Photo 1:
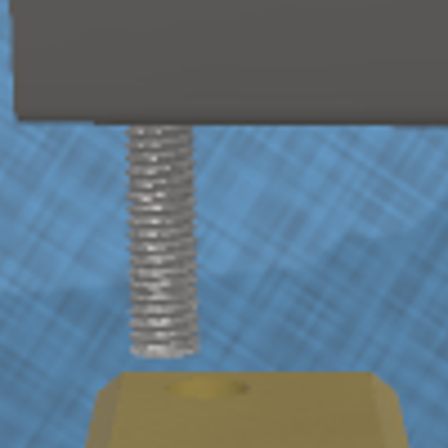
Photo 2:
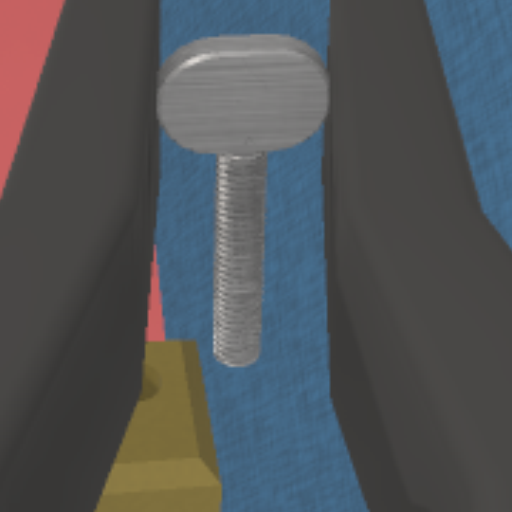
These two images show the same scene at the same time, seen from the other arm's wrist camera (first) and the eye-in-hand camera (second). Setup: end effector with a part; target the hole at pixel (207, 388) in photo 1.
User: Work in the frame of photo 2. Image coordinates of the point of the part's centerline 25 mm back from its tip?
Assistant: [243, 99]

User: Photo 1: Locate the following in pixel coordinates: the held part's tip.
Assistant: [165, 351]

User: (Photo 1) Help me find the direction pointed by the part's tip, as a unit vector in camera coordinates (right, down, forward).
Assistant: [0.02, 0.97, 0.24]

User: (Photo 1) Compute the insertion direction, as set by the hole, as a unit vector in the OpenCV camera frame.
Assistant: [0.01, 0.97, 0.24]

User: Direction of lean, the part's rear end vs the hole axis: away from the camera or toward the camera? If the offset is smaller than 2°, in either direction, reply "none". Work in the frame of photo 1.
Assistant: none

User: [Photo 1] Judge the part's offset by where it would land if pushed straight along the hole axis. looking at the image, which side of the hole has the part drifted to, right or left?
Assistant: left

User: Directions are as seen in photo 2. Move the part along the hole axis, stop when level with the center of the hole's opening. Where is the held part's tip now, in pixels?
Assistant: [236, 353]

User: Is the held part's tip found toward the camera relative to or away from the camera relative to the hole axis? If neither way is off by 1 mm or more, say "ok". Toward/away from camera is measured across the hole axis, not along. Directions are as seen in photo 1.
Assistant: Away

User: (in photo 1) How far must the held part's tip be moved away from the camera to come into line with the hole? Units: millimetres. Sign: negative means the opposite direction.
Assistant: -8.6

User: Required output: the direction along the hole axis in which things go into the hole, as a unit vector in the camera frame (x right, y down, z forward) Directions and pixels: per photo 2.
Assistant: [0.00, 0.85, 0.53]

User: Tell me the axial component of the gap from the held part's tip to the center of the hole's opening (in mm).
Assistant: 0.2 mm

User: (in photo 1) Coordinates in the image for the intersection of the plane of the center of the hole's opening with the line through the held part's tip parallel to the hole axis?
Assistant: [165, 354]

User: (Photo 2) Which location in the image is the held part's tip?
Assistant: [236, 351]

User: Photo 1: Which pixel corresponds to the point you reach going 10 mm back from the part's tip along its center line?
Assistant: [160, 170]

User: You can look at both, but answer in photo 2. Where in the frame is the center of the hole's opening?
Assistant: [134, 381]
